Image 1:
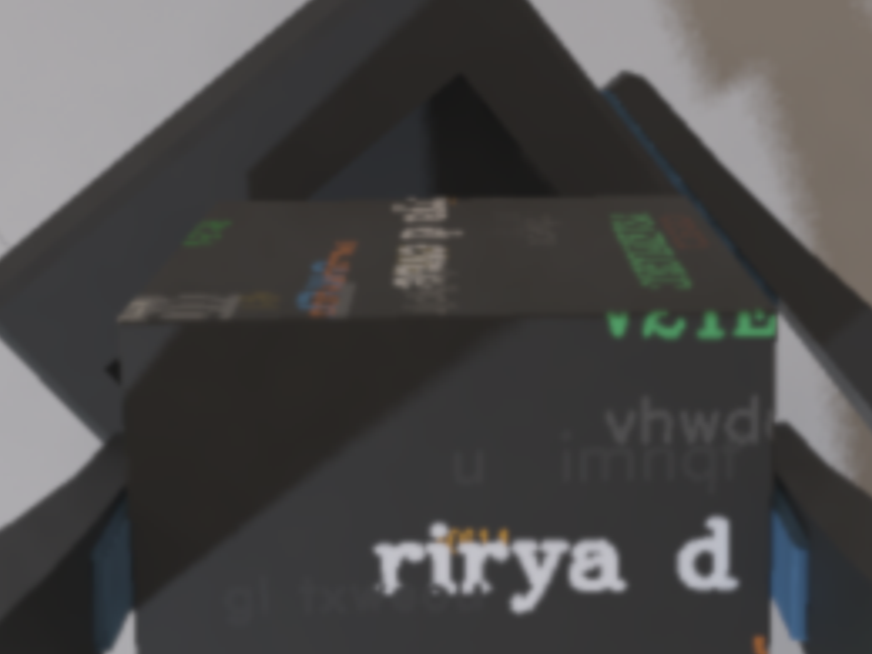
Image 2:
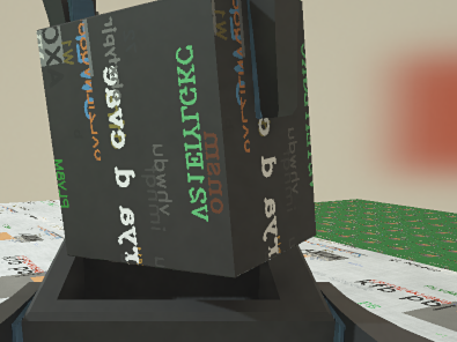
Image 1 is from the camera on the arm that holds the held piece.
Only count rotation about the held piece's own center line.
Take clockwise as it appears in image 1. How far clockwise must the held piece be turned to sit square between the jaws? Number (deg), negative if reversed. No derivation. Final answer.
0
